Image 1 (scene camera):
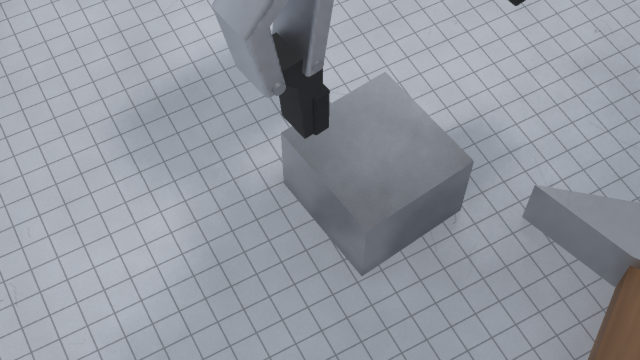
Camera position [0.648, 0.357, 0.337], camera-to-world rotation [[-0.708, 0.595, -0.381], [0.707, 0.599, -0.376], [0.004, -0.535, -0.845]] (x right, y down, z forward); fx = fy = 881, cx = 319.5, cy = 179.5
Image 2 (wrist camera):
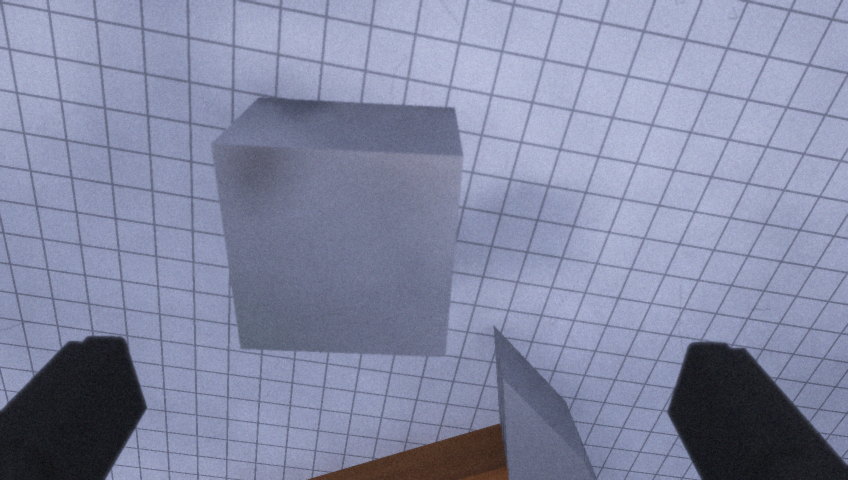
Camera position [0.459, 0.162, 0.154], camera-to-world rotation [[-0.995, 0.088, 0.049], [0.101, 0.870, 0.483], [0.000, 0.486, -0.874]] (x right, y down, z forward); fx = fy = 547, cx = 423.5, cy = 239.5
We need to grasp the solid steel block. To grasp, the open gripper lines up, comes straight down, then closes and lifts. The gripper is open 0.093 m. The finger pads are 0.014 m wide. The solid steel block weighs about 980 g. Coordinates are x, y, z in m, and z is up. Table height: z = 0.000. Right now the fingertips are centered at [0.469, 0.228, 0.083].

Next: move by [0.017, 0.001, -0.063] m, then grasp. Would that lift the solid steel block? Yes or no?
Yes

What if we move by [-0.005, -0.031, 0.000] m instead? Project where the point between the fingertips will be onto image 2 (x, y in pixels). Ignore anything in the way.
[418, 212]

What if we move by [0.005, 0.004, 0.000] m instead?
[384, 395]
